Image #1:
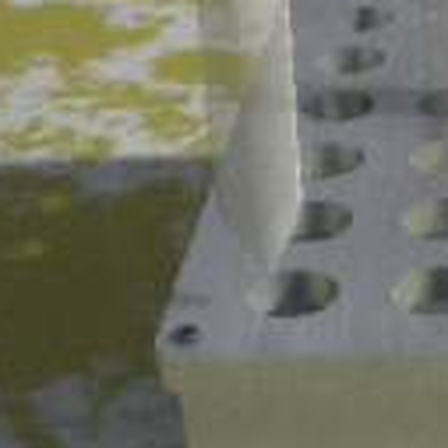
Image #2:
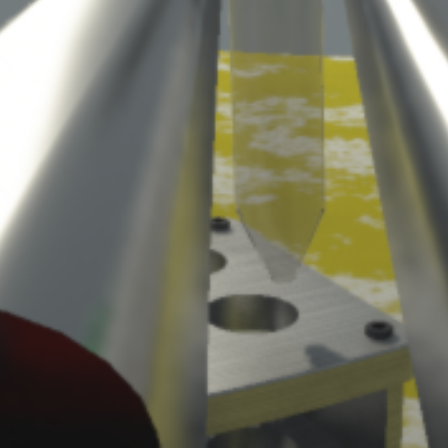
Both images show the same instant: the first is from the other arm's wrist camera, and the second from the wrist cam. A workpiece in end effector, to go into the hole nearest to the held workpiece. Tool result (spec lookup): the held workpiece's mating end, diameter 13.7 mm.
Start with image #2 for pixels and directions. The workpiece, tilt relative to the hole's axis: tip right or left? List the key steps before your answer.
Tip at (282, 279)
30 mm back along its center line: (277, 98)
If it were straight, that would be at (284, 98)
The difference has a component of 7.1 px left
At about 6.75 px/mm, that's 7.1 / 6.75 = 1.1 mm
Its top leans asin(1.1 / 30) = 2° that way, so its tip points right
=> right
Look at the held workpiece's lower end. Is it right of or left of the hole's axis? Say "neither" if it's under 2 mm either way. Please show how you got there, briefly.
Tip at (282, 279), hole at (250, 313)
Gap along the axis ≈ 6.9 mm
Pushed straight in, it lands at (282, 317)
Its miss has a component of 32.1 px right
Scale that way ≈ 6.46 px/mm
Offset = 32.1 / 6.46 = 5.0 mm
=> right
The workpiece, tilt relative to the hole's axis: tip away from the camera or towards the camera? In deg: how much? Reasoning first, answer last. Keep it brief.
Tip at (282, 279)
30 mm back along its center line: (277, 98)
If it were straight, that would be at (284, 98)
The difference has a component of 0.8 px away from the camera
At about 1.65 px/mm, that's 0.8 / 1.65 = 0.5 mm
Its top leans asin(0.5 / 30) = 1° that way, so its tip points towards the camera
=> towards, 1°
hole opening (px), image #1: (293, 292)
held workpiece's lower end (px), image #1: (264, 269)
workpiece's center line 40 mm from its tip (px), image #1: (245, 41)
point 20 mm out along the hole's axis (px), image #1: (281, 187)
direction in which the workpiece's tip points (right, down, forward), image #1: [0.05, 0.85, 0.53]
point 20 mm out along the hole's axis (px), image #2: (250, 199)
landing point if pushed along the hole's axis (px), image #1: (268, 304)
